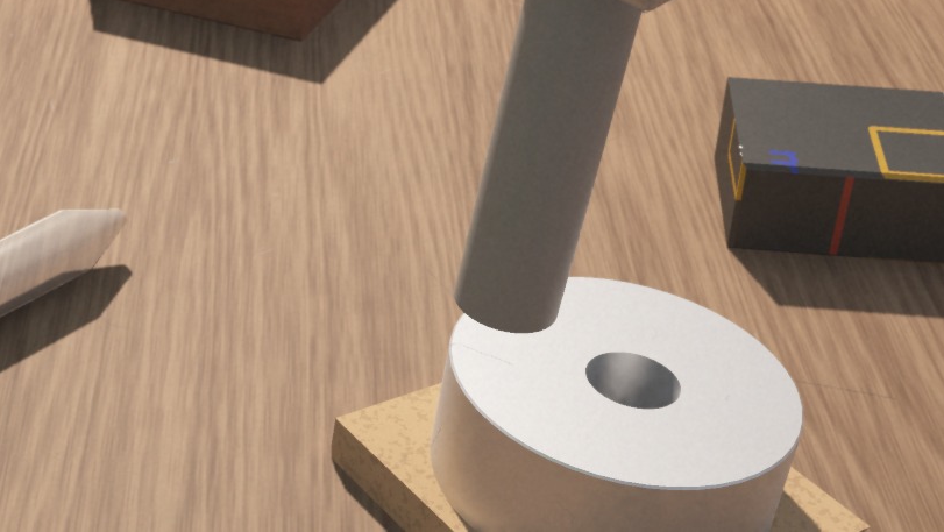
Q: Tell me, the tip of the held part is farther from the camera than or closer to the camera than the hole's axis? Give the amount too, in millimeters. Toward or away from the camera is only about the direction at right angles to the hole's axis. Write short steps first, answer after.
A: Tip at (505, 302), hole at (633, 379)
Gap along the axis ≈ 23.5 mm
Pushed straight in, it lands at (475, 444)
Its miss has a component of 101.3 px closer to the camera
Scale that way ≈ 3.99 px/mm
Offset = 101.3 / 3.99 = 25.4 mm
Final answer: 25.4 mm closer
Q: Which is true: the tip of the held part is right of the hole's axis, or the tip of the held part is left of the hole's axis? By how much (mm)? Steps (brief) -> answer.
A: Tip at (505, 302), hole at (633, 379)
Gap along the axis ≈ 23.5 mm
Pushed straight in, it lands at (475, 444)
Its miss has a component of 137.9 px left
Scale that way ≈ 7.03 px/mm
Offset = 137.9 / 7.03 = 19.6 mm
Final answer: 19.6 mm left
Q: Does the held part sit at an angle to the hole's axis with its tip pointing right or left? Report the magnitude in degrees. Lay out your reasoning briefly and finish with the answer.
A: Tip at (505, 302)
30 mm back along its center line: (558, 99)
If it were straight, that would be at (549, 97)
The difference has a component of 9.2 px right
At about 8.22 px/mm, that's 9.2 / 8.22 = 1.1 mm
Its rear end leans asin(1.1 / 30) = 2° that way, so its tip points left
Final answer: 2° left
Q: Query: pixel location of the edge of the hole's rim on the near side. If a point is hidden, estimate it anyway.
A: (628, 406)
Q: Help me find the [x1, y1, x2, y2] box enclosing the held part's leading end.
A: [453, 273, 557, 333]
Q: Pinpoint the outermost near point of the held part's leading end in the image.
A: (497, 329)
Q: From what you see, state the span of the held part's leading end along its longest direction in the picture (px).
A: 106
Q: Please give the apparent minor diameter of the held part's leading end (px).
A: 55
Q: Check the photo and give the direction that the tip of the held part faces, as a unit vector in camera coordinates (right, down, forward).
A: [-0.18, 0.85, 0.50]
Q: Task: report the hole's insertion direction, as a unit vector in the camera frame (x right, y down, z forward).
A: [-0.14, 0.86, 0.49]
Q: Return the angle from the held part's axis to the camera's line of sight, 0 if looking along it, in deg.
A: 58
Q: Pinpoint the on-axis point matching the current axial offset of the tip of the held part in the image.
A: (668, 245)
